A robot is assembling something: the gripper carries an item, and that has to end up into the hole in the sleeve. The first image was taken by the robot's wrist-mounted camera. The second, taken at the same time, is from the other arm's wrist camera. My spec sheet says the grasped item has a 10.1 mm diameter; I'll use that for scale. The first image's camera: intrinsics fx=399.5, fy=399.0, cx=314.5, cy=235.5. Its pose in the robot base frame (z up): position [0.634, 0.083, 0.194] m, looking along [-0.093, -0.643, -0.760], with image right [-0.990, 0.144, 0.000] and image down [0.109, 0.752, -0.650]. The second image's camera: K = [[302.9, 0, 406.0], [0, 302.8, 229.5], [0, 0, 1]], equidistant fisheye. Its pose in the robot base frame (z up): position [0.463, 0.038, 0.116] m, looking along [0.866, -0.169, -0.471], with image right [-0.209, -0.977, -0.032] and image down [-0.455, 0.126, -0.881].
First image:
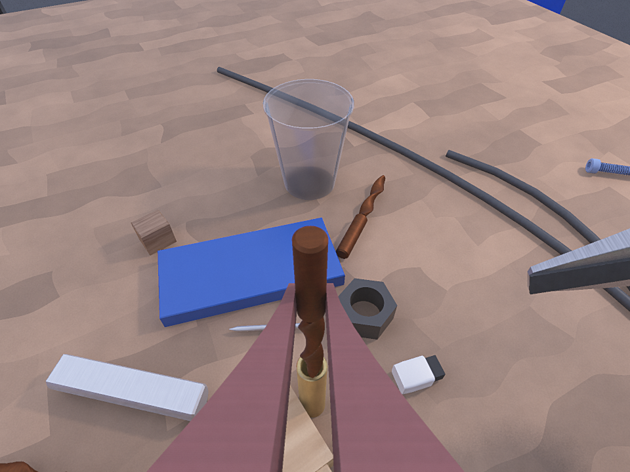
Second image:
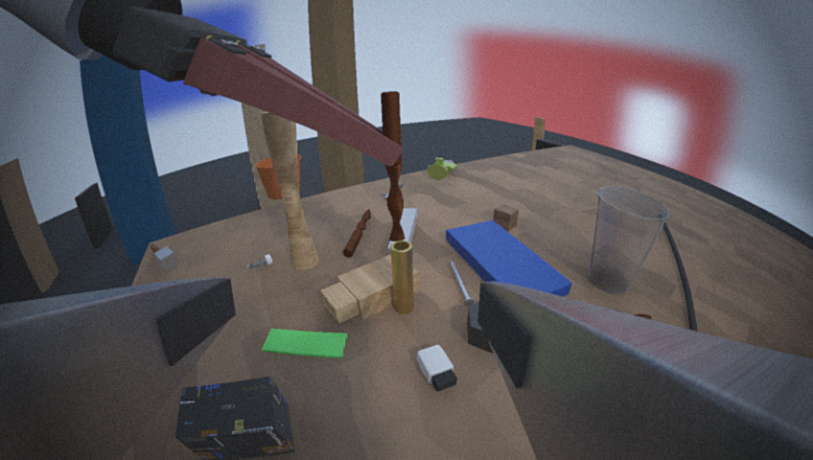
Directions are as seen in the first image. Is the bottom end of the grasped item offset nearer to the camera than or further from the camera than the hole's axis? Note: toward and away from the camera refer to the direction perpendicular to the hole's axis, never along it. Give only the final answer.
nearer
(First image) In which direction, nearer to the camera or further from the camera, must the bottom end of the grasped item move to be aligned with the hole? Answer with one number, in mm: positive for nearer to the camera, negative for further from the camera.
-2
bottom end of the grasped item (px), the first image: (311, 367)
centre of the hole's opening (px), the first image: (311, 365)
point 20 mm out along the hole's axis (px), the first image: (311, 346)
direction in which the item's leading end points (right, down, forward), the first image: [0.00, 0.65, 0.76]
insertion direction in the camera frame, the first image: [0.00, 0.65, 0.76]
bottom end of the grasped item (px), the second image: (397, 239)
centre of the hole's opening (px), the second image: (401, 245)
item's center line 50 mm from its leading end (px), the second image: (393, 161)
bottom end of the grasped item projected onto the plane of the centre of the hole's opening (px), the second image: (397, 245)
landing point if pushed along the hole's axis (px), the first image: (312, 371)
